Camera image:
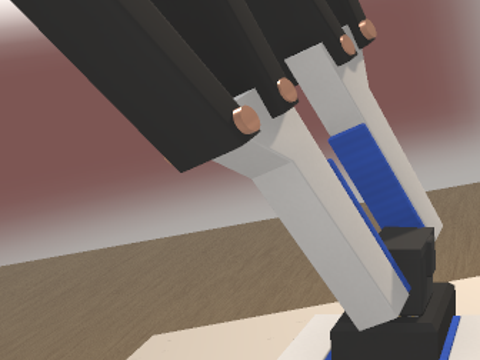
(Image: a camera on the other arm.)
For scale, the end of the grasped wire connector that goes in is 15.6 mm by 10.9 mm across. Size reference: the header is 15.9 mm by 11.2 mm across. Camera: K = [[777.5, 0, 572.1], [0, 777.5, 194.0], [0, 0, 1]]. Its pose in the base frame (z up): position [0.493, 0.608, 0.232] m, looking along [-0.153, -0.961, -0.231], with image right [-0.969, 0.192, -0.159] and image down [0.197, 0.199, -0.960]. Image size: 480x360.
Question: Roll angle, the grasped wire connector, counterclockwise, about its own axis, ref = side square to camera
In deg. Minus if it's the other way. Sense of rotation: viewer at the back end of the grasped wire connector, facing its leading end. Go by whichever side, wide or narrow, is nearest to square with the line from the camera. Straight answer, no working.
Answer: -12

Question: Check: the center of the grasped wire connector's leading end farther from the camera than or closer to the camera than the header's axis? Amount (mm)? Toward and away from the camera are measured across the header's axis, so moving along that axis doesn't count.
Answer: closer, 0.1 mm

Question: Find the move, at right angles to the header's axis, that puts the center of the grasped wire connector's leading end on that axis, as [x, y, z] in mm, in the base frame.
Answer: [0.1, -0.1, 0.0]

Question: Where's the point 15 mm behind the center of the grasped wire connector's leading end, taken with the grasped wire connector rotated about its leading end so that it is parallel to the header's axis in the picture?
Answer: (401, 238)

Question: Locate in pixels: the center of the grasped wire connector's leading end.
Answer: (403, 302)

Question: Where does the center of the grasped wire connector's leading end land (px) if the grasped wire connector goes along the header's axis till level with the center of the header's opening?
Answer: (403, 303)

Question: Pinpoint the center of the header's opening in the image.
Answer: (403, 303)

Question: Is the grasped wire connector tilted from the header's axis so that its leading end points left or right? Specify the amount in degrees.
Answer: 0 degrees

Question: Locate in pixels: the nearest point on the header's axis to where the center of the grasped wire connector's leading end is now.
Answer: (403, 302)

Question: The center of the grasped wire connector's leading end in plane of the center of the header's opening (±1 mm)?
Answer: yes

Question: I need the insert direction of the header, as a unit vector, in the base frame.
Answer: [0.17, -0.03, -0.99]

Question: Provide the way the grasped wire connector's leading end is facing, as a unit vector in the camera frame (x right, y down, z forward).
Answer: [-0.02, 0.97, 0.23]

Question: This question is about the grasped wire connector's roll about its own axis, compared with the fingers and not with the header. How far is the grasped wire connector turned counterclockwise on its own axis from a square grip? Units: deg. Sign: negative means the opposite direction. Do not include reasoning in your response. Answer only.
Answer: +5

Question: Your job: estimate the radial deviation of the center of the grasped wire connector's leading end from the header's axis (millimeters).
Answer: 0.1 mm
